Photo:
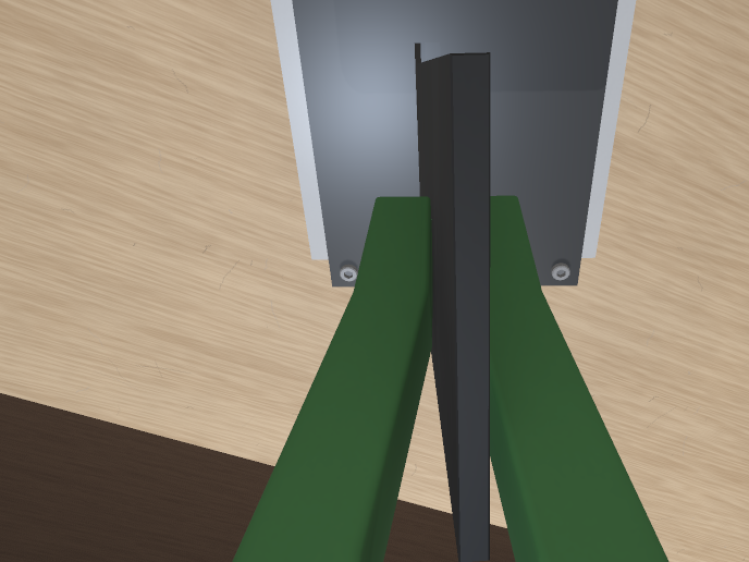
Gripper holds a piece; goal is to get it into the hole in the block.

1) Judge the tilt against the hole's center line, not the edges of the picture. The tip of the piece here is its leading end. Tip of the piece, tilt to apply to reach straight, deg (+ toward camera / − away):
17°
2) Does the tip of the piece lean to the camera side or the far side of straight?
It leans to the far side, by 17°.
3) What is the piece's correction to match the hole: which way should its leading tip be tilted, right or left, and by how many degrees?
Right, 4 degrees
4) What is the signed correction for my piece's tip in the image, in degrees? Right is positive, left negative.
4°
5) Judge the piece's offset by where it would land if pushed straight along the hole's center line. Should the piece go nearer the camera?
Yes
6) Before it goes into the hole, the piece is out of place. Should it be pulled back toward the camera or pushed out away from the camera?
Pulled back
